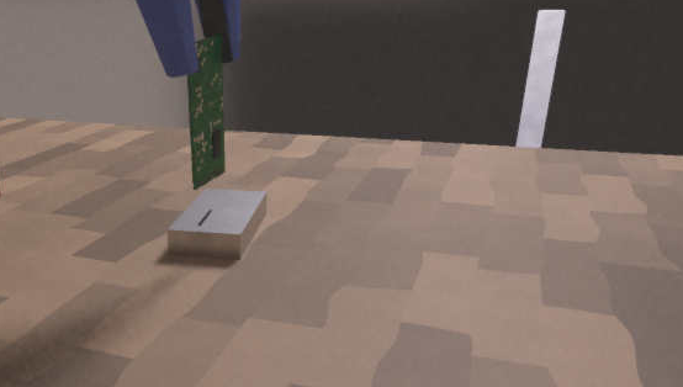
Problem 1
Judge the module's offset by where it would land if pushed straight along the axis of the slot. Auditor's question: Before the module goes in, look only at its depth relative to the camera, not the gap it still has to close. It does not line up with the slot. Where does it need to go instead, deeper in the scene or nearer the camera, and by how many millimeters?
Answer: Deeper in the scene, 13 mm
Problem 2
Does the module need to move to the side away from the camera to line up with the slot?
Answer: Yes
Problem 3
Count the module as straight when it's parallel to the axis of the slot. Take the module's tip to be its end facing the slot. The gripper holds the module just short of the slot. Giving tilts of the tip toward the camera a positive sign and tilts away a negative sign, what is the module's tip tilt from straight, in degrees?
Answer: -5°
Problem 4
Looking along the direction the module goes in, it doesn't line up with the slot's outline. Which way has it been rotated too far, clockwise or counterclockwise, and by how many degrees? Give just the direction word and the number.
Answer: clockwise 18
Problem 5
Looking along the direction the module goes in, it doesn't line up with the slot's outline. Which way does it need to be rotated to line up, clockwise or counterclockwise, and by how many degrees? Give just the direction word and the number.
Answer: counterclockwise 18
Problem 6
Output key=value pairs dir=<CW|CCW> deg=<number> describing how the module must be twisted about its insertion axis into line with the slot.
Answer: dir=CCW deg=18
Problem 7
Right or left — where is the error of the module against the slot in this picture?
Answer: Right
